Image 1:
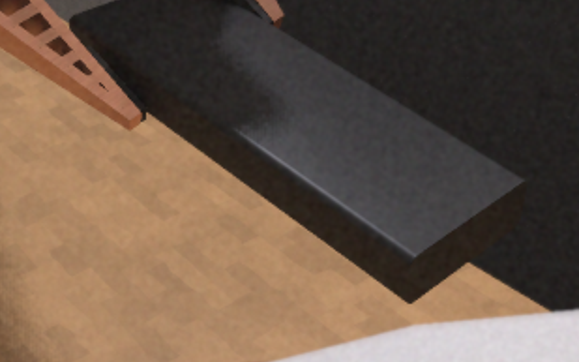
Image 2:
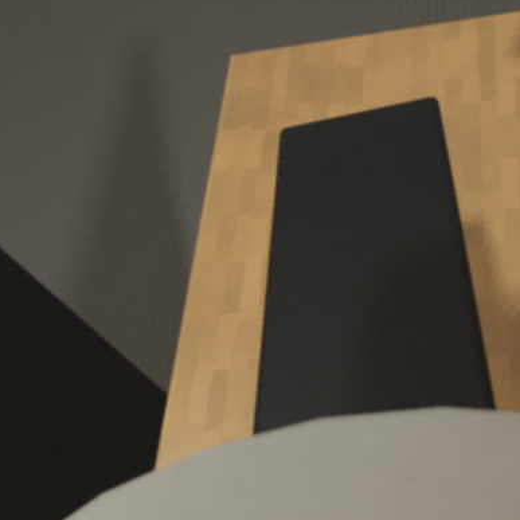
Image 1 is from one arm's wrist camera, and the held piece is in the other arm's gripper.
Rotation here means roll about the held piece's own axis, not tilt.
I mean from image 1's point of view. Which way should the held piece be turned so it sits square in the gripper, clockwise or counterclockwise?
Counterclockwise
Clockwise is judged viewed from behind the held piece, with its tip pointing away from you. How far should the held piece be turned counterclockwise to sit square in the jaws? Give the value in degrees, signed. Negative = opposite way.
-12
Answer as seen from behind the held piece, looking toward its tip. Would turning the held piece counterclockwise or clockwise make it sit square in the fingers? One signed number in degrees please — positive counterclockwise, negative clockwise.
-12
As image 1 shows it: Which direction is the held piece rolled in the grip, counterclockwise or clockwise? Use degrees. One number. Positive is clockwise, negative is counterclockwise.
+12
